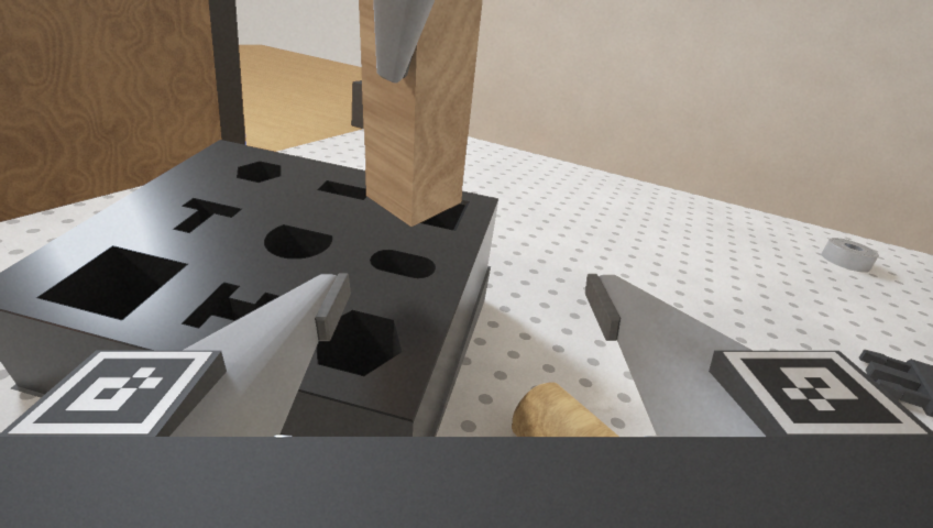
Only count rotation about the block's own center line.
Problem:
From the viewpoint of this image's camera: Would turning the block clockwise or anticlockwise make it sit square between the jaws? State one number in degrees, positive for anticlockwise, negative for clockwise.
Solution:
30
